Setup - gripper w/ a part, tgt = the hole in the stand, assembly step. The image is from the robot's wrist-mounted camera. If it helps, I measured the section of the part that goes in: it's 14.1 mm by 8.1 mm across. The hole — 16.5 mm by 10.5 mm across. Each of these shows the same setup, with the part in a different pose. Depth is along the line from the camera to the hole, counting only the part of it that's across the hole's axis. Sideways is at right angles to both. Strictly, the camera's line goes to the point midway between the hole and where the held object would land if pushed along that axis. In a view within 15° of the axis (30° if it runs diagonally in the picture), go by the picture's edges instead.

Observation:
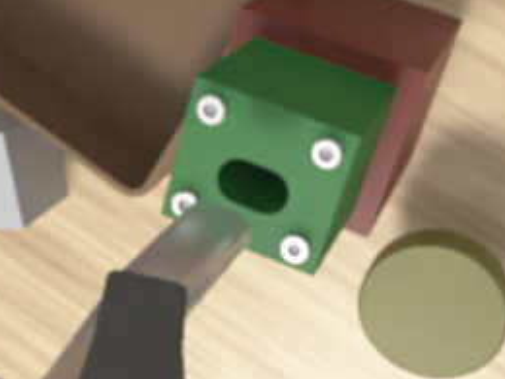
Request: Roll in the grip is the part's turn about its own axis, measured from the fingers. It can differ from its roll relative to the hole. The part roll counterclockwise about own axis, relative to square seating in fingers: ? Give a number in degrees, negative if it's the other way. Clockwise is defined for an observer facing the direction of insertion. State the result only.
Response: 0.0

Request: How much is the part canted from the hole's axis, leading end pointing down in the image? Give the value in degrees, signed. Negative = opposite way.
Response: 0.3

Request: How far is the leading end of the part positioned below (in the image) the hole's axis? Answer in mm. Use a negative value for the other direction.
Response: 0

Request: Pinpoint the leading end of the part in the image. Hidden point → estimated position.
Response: (224,218)

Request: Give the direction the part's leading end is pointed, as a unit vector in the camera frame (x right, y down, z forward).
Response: [0.33, -0.35, 0.88]

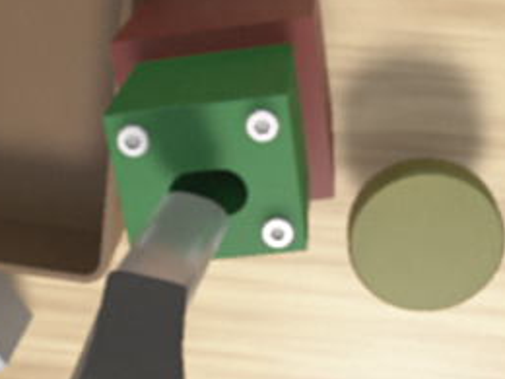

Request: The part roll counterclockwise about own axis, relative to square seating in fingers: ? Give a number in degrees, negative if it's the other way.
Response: 0.0

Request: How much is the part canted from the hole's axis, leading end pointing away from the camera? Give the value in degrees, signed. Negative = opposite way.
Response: -2.5

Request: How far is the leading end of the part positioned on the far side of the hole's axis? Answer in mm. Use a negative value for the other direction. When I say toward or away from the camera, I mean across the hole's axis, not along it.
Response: 1

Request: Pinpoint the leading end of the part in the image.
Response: (197,207)

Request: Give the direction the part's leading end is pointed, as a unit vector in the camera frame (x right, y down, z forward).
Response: [0.20, -0.40, 0.89]

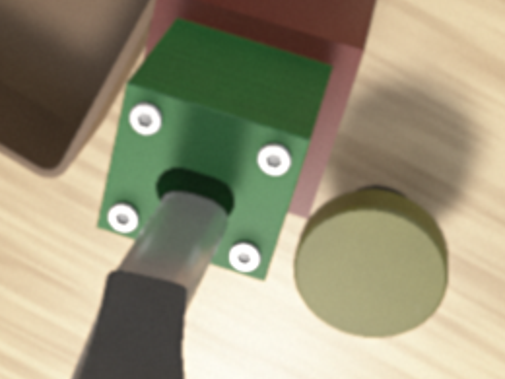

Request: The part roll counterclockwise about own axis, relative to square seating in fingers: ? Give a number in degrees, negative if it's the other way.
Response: 0.0

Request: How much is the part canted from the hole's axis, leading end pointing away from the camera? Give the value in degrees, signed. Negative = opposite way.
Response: 4.1

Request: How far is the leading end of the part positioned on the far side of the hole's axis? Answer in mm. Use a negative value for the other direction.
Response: 1

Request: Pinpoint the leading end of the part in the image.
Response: (197,207)

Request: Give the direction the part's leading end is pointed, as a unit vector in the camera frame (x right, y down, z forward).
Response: [0.20, -0.40, 0.89]

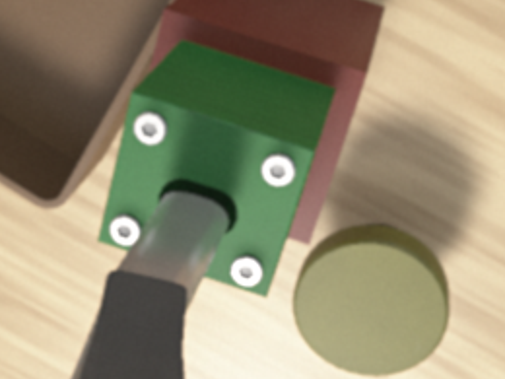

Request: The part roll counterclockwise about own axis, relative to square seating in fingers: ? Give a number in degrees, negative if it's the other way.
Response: 0.0

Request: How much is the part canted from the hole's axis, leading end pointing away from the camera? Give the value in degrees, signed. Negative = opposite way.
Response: 0.0

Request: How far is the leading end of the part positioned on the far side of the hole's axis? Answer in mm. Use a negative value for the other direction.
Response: 0

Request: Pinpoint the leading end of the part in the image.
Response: (197,207)

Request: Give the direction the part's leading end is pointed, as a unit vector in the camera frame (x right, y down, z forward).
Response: [0.20, -0.40, 0.89]

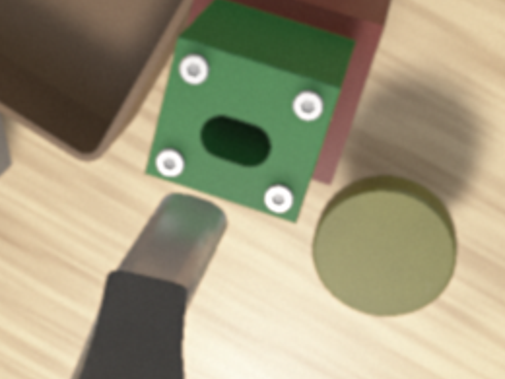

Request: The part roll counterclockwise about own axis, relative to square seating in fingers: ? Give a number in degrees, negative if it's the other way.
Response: 0.0

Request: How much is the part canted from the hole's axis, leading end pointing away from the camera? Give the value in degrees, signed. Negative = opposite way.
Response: 0.0

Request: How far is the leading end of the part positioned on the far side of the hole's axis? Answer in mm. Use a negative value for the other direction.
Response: 4

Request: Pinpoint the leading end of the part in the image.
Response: (197,207)

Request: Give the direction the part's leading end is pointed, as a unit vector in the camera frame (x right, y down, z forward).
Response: [0.20, -0.40, 0.89]

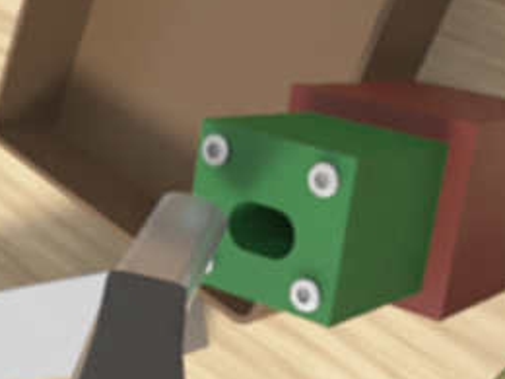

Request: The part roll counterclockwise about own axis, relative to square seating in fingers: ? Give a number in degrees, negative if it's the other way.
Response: 0.0

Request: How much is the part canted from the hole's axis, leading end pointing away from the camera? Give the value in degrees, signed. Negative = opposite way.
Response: 20.4

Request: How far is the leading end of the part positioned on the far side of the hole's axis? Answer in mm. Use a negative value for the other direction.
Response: 8

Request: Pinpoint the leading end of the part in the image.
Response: (197,207)

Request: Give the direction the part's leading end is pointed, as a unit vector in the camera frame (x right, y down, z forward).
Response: [0.20, -0.40, 0.89]

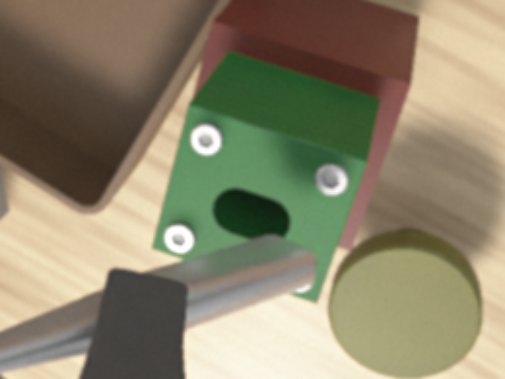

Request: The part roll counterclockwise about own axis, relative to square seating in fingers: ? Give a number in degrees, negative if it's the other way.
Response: 9.5

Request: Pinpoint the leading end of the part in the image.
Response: (299,257)

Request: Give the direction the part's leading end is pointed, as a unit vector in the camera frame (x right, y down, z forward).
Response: [0.69, -0.17, 0.71]

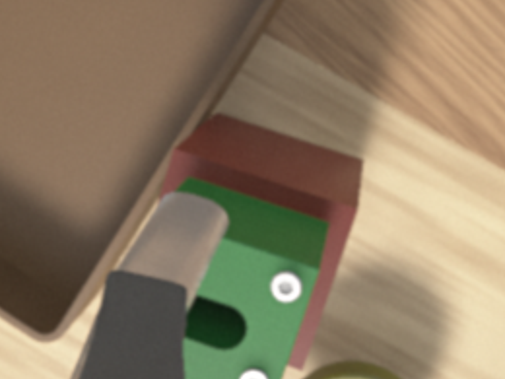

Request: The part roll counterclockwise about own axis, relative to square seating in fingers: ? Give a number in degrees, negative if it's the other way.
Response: 0.0

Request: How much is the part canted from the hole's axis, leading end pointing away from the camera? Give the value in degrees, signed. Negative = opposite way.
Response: -10.5

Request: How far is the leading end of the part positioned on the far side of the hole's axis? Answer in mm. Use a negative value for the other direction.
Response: -24

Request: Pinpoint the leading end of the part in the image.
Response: (197,207)

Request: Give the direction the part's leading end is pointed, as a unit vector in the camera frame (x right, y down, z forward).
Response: [0.20, -0.40, 0.89]
